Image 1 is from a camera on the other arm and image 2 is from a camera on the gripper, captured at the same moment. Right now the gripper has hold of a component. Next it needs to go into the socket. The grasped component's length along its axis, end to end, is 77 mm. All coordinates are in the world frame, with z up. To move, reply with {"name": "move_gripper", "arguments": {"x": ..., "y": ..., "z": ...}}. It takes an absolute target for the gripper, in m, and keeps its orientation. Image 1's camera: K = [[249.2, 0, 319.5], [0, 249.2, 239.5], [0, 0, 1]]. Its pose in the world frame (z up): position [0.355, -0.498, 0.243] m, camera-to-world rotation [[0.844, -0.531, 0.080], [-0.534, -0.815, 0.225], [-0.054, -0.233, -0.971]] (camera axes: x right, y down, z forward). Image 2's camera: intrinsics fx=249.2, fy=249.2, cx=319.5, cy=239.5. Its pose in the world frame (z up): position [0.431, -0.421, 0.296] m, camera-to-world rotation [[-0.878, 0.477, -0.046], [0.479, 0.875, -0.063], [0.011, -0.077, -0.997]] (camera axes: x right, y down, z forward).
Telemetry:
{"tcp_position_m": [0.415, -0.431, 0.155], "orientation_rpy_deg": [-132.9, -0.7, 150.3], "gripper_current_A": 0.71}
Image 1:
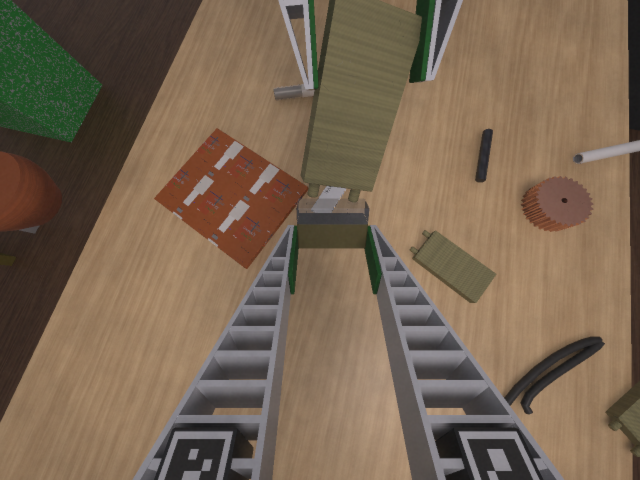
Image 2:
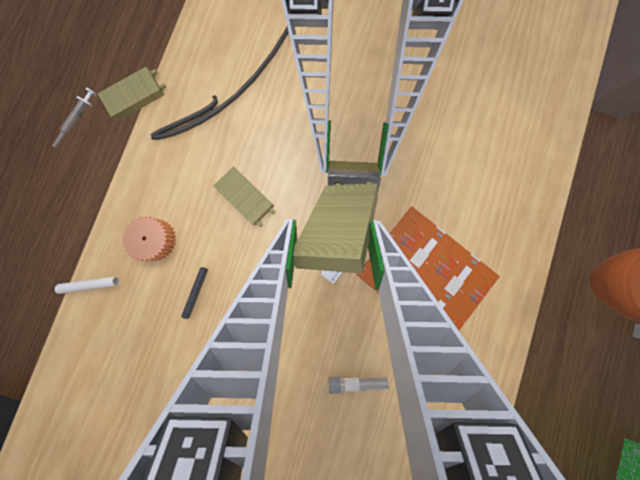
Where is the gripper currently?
[0.415, -0.431, 0.155]
